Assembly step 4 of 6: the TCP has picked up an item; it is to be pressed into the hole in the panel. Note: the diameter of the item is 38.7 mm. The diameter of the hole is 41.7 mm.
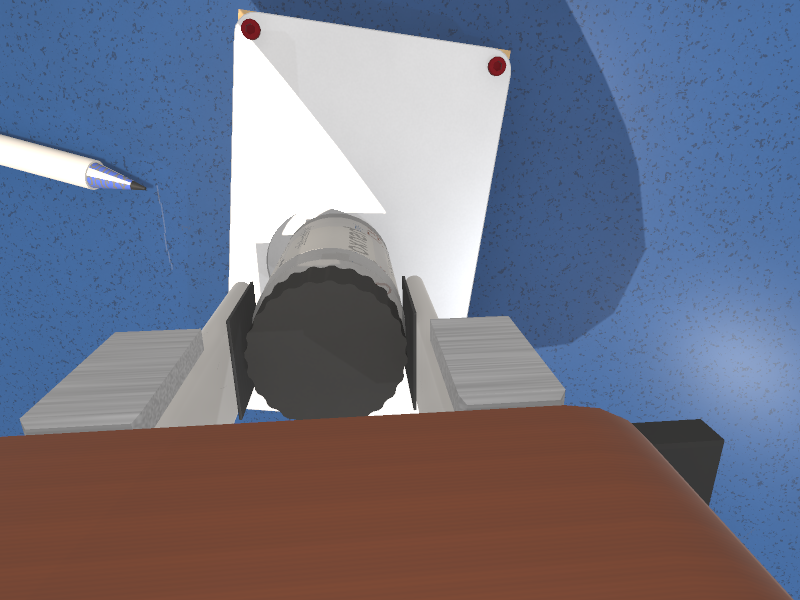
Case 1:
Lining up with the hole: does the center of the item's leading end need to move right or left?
Left

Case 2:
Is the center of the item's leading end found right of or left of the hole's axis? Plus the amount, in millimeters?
Right, 5 mm

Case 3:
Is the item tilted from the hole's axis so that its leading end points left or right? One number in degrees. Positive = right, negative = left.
-1
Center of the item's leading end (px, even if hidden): [337, 264]
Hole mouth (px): [323, 264]
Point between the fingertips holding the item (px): [331, 320]
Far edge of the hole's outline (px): [311, 315]
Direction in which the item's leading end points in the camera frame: [-0.09, -0.34, 0.94]
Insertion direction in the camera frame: [-0.07, -0.33, 0.94]
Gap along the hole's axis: 1 mm
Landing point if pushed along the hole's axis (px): [337, 264]
